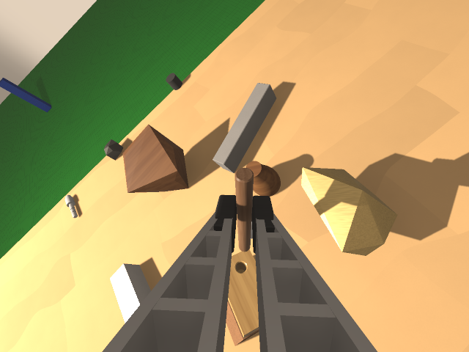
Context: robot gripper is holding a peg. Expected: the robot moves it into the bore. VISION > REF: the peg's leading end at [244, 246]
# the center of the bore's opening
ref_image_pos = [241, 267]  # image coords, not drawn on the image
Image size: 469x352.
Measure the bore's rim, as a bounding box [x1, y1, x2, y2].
[235, 261, 246, 272]
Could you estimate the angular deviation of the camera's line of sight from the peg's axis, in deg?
21 degrees
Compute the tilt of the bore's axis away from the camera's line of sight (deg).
17 degrees
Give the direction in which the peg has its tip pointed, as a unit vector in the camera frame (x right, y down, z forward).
[0.03, 0.61, 0.79]
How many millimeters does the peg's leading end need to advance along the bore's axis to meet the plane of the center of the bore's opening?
Hard to tell from this far: probably 24 to 44 mm. A closer look would settle it.
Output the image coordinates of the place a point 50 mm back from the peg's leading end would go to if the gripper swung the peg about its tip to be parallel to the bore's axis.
[245, 207]
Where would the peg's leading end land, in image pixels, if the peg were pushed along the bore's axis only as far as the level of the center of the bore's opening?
[244, 265]
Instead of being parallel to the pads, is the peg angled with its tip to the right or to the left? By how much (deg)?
Right, 1 degree
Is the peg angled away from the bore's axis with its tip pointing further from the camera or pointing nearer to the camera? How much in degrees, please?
0 degrees
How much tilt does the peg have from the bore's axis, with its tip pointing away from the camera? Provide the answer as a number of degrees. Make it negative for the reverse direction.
0
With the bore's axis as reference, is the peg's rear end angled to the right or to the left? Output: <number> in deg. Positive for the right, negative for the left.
-1
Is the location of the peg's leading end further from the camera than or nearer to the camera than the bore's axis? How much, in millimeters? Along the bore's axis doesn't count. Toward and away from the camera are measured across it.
Further, 2 mm
